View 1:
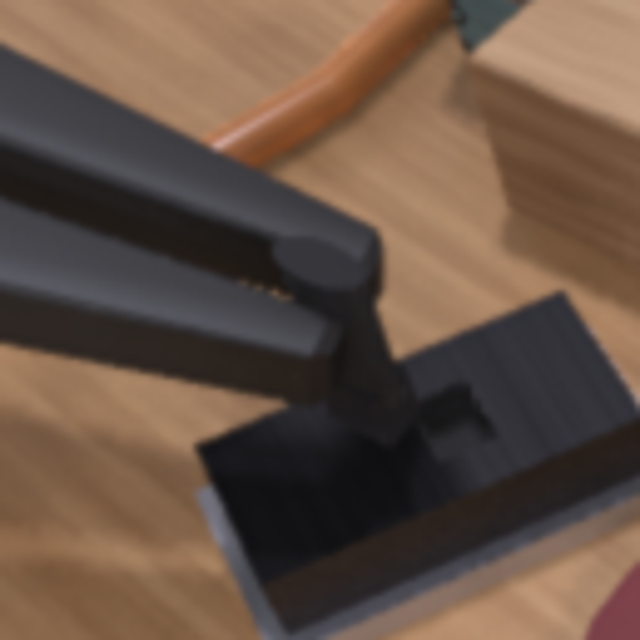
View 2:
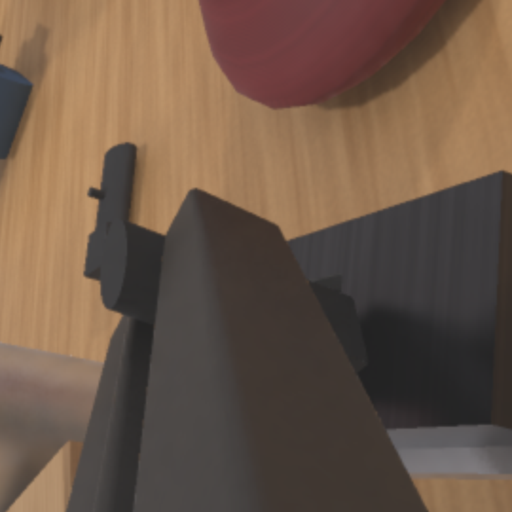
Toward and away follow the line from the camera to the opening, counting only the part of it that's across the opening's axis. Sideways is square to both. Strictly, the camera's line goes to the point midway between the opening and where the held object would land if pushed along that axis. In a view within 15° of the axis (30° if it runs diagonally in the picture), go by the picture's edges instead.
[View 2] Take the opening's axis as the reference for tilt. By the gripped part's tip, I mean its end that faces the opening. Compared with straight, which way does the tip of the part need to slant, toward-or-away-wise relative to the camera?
Away from the camera
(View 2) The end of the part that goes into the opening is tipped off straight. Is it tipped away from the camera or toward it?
toward
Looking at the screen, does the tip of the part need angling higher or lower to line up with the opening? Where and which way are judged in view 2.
Higher
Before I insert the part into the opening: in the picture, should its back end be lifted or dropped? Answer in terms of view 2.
Dropped
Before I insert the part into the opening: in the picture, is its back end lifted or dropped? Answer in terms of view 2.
Lifted
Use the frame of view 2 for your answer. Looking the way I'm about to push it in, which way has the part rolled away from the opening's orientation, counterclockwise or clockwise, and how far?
Counterclockwise, 31°.
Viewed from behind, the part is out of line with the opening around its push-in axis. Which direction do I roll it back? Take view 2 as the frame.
Clockwise
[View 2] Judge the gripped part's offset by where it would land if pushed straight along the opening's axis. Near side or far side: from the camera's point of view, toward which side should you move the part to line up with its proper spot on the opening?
Far side
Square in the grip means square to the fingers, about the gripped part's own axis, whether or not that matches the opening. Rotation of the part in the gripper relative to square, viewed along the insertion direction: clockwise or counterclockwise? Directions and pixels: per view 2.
Clockwise
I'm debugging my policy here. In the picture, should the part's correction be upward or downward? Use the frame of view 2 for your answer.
Upward
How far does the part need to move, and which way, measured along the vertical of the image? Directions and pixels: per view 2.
1.7 mm toward the top
